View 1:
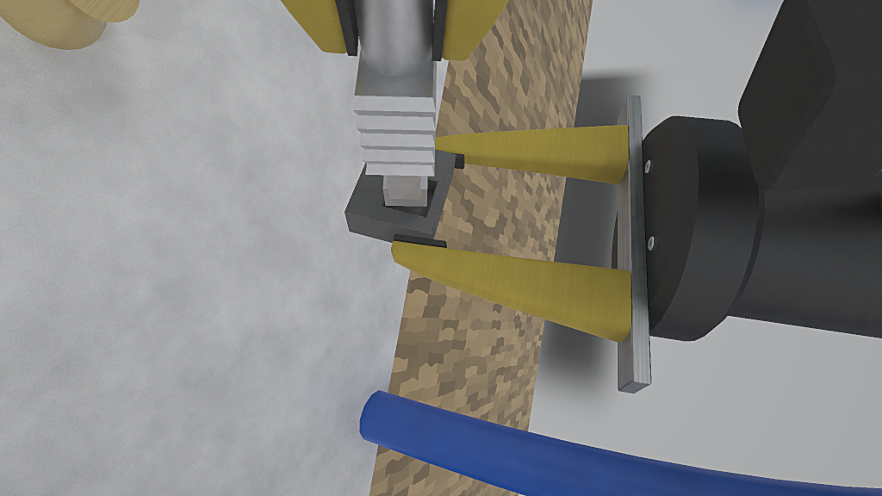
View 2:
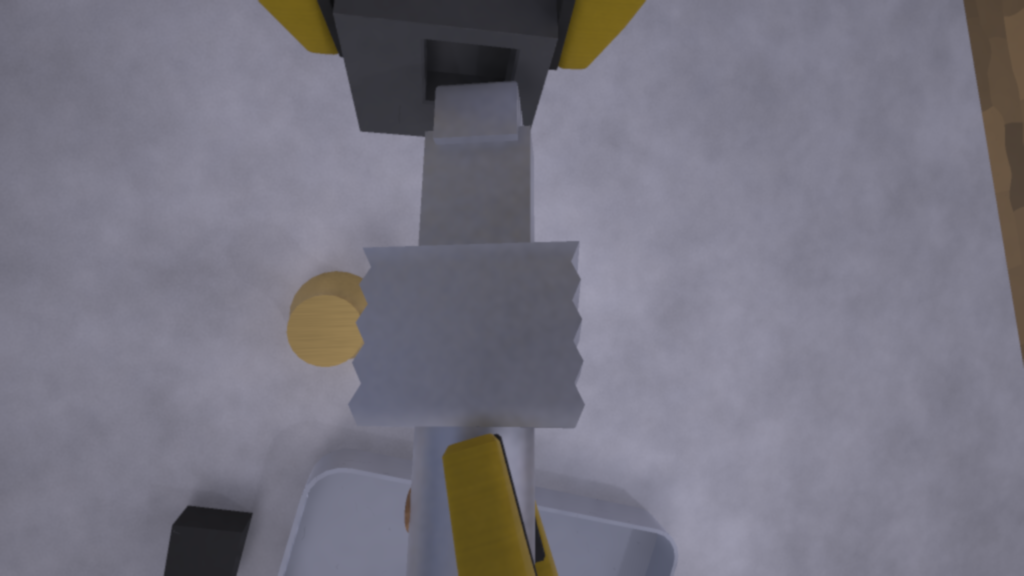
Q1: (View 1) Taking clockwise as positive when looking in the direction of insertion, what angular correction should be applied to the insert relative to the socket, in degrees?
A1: 14°
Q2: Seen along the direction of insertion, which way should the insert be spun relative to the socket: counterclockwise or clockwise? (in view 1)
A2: It should be spun clockwise.
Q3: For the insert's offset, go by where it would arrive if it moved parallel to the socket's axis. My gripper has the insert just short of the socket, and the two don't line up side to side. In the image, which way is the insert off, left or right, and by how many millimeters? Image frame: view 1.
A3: Left, 1 mm
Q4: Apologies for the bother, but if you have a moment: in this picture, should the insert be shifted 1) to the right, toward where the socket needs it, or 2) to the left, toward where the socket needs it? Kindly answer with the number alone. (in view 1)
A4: 1
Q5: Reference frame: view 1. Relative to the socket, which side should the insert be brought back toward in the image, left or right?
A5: Right
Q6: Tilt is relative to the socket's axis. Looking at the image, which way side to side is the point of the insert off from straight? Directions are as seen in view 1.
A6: Right
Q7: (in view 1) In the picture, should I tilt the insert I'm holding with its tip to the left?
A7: Yes
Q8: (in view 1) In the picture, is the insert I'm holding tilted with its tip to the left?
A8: No
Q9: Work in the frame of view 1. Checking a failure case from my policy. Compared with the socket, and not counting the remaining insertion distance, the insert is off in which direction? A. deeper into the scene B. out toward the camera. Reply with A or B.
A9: B
